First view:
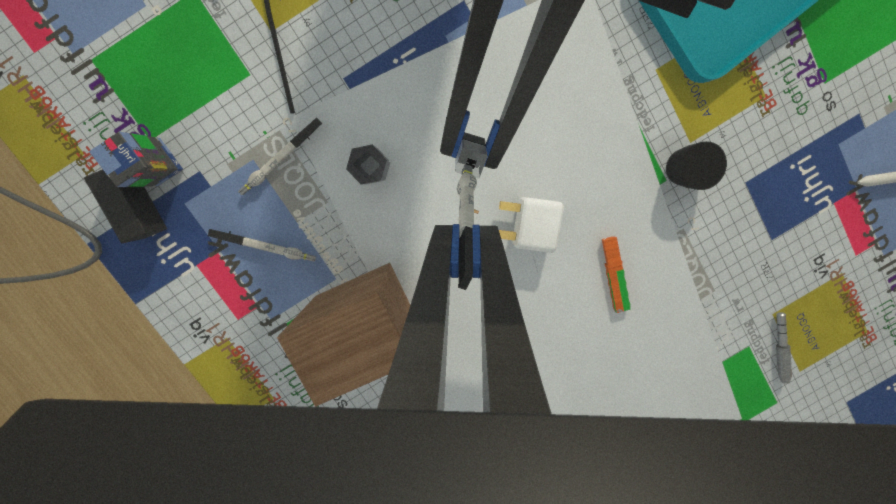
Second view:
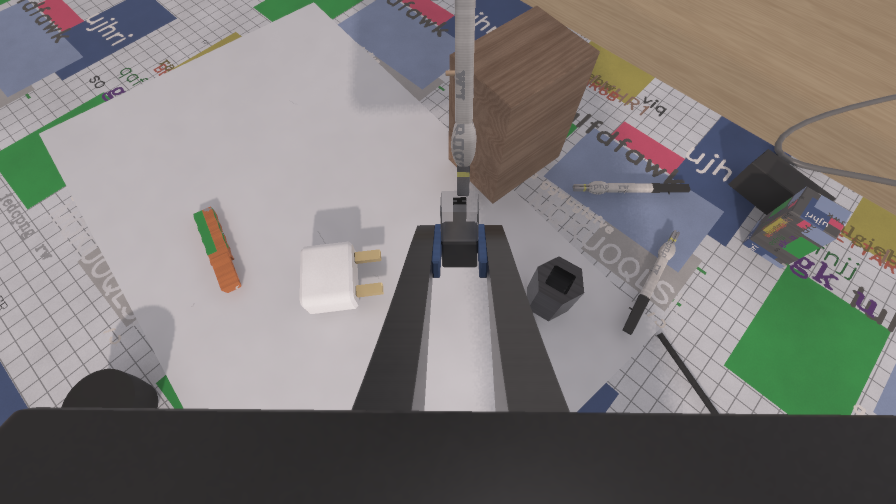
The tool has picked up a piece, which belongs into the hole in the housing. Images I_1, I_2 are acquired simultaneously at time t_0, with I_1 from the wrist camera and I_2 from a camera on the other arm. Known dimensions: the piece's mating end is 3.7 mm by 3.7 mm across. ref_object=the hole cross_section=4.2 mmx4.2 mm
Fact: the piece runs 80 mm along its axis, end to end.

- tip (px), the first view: (467, 168)
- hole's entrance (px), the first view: (470, 163)
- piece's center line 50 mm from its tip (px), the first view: (466, 227)
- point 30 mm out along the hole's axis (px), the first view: (472, 192)
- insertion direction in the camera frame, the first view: [0.03, -0.56, 0.83]
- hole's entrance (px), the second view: (459, 200)
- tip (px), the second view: (463, 193)
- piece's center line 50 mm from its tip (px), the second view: (465, 13)
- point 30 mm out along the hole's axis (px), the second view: (459, 106)
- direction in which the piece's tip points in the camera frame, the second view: [0.02, 0.79, 0.62]
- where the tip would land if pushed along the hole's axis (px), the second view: (463, 197)
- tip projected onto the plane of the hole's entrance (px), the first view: (466, 167)
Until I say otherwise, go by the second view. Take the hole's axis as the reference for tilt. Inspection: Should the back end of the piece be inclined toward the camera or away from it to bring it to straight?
The back end should be inclined 2° toward the camera.
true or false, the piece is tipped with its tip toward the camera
true
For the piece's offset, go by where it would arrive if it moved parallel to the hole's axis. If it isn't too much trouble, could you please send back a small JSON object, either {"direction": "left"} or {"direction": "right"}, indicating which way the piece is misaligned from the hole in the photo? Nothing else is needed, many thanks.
{"direction": "right"}
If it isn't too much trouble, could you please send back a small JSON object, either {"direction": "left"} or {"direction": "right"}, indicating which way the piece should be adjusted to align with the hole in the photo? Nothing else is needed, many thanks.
{"direction": "left"}
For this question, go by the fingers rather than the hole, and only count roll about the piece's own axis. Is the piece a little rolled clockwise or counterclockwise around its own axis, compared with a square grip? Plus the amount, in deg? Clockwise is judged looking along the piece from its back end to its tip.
Unclear from this view: somewhere between 43 degrees clockwise and 13 degrees clockwise. I'd look again from closer, or from another side.
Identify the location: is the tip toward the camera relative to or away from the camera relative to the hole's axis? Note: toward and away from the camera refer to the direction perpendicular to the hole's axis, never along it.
away
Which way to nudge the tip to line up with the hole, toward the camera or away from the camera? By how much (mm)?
toward, 2 mm
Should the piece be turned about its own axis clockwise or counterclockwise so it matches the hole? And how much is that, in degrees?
Hard to tell from this view: somewhere between 6 degrees clockwise and 24 degrees counterclockwise. I'd look again from closer, or from another side.
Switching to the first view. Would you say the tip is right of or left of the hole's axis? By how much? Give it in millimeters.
left, 2 mm
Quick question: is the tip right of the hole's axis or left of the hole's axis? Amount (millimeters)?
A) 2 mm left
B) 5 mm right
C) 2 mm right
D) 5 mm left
A
